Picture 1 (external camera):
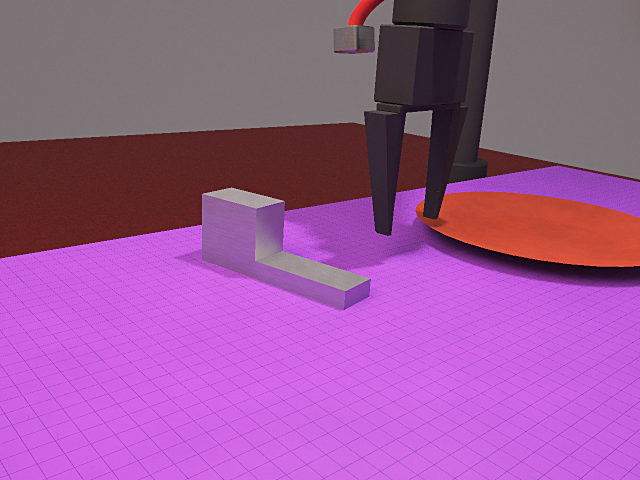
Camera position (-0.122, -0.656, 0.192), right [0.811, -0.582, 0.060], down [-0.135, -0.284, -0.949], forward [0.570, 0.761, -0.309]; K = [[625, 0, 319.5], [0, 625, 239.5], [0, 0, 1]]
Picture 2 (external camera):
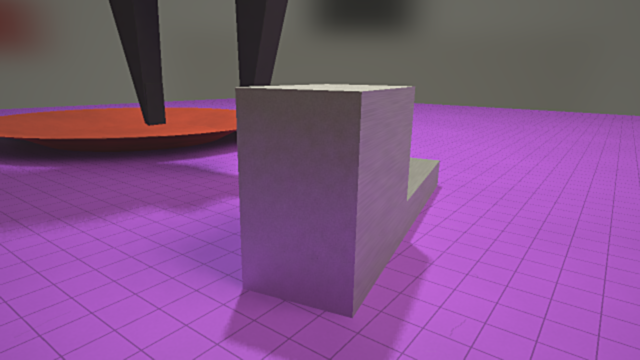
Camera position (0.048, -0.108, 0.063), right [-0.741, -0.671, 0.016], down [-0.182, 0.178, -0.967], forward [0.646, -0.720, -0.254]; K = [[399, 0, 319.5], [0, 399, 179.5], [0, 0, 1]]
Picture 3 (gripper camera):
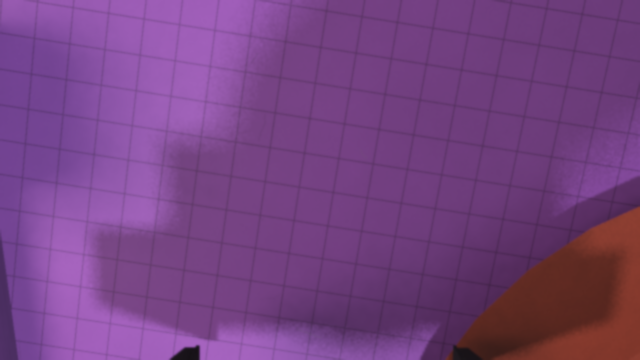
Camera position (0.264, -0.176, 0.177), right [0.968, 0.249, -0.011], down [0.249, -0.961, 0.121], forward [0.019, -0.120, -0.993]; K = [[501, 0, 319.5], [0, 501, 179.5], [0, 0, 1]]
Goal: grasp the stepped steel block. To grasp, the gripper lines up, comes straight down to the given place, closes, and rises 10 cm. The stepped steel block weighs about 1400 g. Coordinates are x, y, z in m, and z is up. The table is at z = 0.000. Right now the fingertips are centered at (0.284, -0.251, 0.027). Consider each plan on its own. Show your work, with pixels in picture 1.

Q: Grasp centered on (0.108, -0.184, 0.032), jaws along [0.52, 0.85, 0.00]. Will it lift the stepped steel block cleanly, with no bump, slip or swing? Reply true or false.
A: Open fingertips: (210, 211) and (201, 237)
Their height above the table: 0.032 m
Way in: clear.
The fingers overlap it by 0.027 m from their tips.
They meet a corner or a slope.
That's too steep for friction to hold.
Answer: false

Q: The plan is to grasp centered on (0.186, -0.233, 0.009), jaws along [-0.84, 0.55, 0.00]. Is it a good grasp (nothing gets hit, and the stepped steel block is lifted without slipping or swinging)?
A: Open fingertips: (266, 251) and (355, 254)
Their height above the table: 0.009 m
Way in: a finger hits the stepped steel block at (267, 198).
Answer: No

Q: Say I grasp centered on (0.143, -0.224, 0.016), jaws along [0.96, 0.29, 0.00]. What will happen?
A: Open fingertips: (232, 261) and (294, 240)
Their height above the table: 0.016 m
Way in: clear.
The fingers overlap it by 0.044 m from their tips.
Width at the pads: 0.035 m
Once gripped, the pads press on it head-on.
Weight: about 1400 g
Center of mass: (260, 243), 0.001 m horizontally from the middle of where it's gripped
The pads can hold that.
Answer: It's held firmly, and lifts cleanly.
